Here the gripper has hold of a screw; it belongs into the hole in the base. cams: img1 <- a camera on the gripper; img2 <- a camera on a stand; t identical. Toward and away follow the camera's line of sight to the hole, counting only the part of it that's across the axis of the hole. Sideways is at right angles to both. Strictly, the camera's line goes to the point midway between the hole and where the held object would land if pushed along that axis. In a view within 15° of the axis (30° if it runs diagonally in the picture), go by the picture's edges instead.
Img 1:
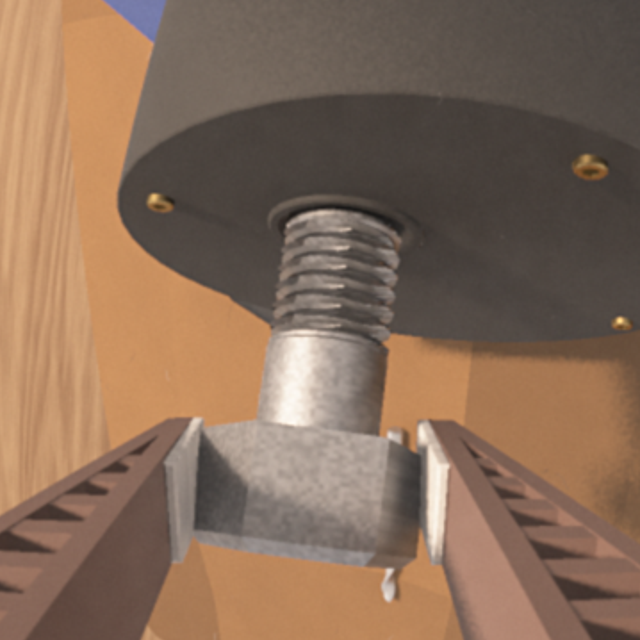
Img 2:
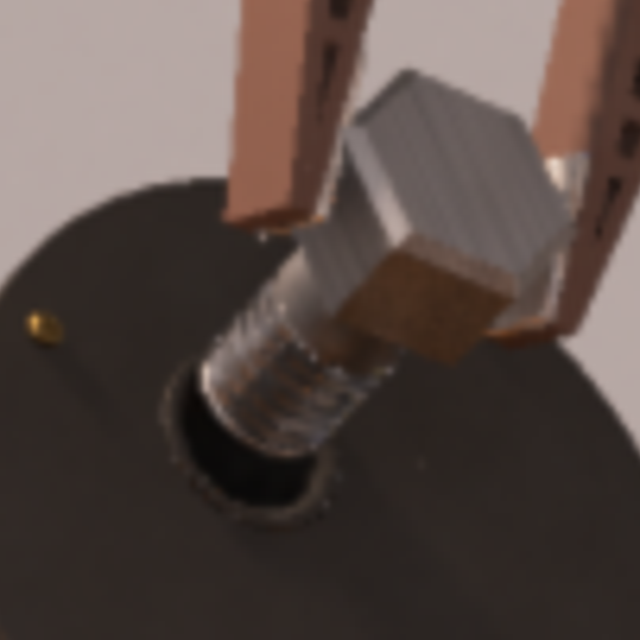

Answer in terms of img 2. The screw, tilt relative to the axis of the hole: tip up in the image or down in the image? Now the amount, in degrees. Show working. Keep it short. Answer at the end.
Tip at (263, 397)
50 mm back along its center line: (454, 187)
If it were straight, that would be at (459, 201)
The difference has a component of 13.3 px up in the image
At about 7.82 px/mm, that's 13.3 / 7.82 = 1.7 mm
Its rear end leans asin(1.7 / 50) = 2° that way, so its tip points down in the image
=> Down, 2 deg

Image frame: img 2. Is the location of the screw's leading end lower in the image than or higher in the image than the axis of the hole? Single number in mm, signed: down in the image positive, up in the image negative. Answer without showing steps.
-3.0

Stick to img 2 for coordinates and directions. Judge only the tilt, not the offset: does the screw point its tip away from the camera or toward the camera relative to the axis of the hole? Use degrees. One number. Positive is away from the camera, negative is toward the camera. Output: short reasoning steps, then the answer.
If it were straight, the screw would be seen about 45° from end-on
It's seen about 46° from end-on
Its rear end leans 46 - 45 = 1° away from the camera, so its tip points toward the camera
=> -1

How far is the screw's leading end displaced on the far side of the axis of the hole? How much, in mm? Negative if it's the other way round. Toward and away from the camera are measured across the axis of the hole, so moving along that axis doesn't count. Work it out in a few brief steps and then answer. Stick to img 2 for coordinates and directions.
Img 2: tip at (263, 397), hole at (255, 436)
Img 1: tip at (343, 234), hole at (345, 234)
Let g be the gap along the axis, d the offset away from img 2's camera, and s the offset downward in img 2
s ≈ -3.0 mm
In img 2 it looks 4.3 mm out along the axis: 0.7 g + 0.72 d = 4.3
In img 1 it looks 0.0 mm out along the axis: 0.93 g - 0.31 d + 0.21 s = 0.0
Solving: g = 2.0 mm, d = 4.0 mm
=> 4.0
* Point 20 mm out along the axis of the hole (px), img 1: (332, 344)
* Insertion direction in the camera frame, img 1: [0.12, -0.99, 0.08]
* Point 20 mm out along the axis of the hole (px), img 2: (332, 360)
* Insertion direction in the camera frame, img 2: [-0.55, 0.59, 0.60]
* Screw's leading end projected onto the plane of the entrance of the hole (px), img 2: (255, 405)
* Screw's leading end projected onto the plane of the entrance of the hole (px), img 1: (345, 223)
